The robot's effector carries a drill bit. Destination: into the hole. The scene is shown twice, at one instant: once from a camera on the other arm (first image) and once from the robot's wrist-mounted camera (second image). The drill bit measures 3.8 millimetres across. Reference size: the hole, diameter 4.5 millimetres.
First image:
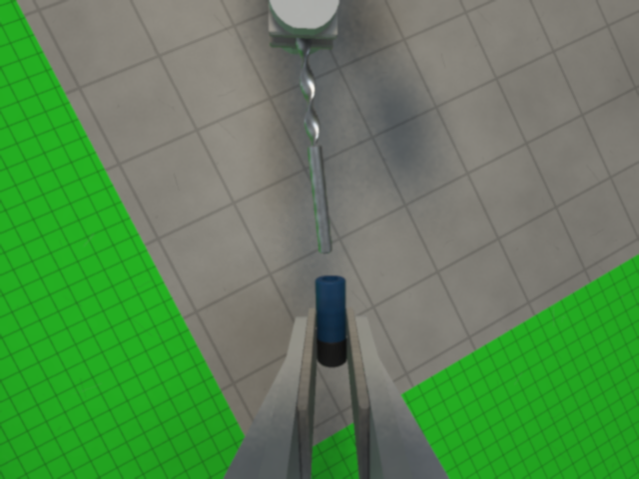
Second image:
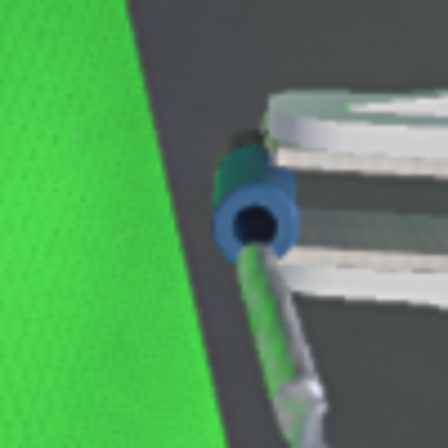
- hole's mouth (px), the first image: (330, 278)
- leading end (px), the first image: (325, 251)
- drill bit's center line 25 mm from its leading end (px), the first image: (315, 157)
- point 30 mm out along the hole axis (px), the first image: (327, 166)
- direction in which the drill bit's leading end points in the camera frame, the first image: [0.11, 0.96, 0.26]
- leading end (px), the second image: (256, 260)
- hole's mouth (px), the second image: (254, 227)
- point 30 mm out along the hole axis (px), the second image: (255, 336)
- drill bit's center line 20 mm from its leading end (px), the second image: (284, 356)
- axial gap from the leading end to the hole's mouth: 7.5 mm
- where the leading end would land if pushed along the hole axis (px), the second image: (255, 237)
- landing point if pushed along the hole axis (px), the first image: (326, 278)

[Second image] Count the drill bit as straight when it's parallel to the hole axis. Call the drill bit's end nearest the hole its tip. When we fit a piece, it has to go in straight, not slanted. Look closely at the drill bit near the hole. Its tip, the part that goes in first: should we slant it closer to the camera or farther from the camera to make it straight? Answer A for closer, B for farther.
B

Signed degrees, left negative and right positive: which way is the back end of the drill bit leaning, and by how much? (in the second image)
+6°

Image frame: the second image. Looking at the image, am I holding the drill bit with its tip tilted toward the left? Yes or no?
Yes

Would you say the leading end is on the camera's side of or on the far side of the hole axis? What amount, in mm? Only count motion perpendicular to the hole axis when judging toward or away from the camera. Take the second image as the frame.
1.0 mm to the far side

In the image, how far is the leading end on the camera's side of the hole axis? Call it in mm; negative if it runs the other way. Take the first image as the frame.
0.2

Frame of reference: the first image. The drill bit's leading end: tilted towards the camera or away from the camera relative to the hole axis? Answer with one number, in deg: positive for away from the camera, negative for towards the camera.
7

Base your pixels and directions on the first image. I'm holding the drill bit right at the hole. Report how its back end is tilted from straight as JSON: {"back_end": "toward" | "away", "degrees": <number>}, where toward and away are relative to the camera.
{"back_end": "toward", "degrees": 7}
